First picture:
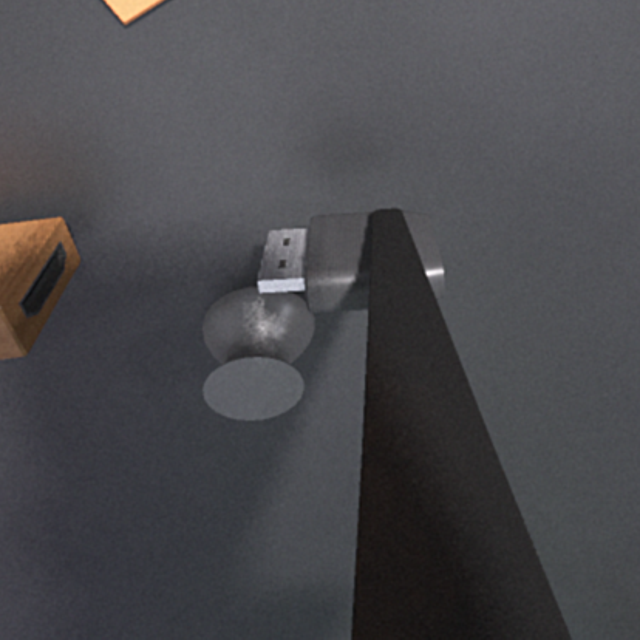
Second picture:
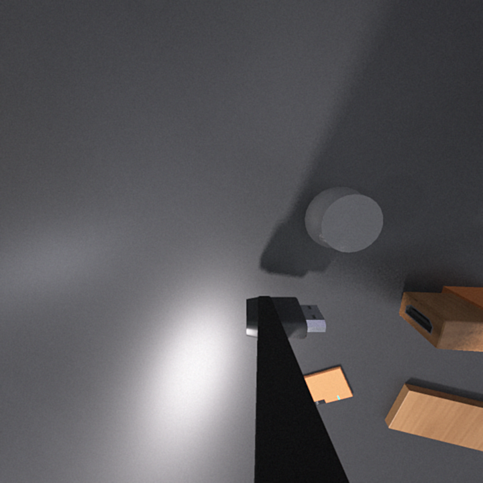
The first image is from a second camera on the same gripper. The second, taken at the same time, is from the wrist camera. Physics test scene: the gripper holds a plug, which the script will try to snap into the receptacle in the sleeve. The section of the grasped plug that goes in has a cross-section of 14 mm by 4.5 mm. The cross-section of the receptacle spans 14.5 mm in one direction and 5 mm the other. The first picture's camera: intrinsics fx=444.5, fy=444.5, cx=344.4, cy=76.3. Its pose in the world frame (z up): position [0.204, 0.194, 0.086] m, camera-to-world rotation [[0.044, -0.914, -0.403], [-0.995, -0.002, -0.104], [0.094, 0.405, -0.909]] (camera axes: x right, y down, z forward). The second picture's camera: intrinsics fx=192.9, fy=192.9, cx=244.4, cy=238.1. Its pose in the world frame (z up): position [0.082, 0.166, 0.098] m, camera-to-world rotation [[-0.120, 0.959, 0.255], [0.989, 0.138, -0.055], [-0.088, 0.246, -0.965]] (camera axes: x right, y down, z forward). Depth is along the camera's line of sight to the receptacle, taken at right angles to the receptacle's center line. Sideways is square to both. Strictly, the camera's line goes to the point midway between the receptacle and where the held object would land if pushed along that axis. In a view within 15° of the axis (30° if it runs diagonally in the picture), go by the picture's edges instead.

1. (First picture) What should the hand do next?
Tilt the plug's back end 4 degrees up in the image and 3 degrees away from the camera, pivoting on its tip. Roll it 5 degrees counterclockwise, as seen from its back end. Move the plug 2.1 mm up in the image and 2.1 mm away from the camera. Then slide it straight in.
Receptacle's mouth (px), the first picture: (46, 280)
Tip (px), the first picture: (264, 263)
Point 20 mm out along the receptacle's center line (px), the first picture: (148, 267)
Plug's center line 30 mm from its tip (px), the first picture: (415, 253)
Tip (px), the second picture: (320, 316)
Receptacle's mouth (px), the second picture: (418, 317)
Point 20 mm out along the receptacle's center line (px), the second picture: (371, 314)
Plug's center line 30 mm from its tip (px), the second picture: (254, 316)
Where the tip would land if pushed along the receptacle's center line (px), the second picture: (423, 321)
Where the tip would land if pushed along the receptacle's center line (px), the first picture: (38, 293)
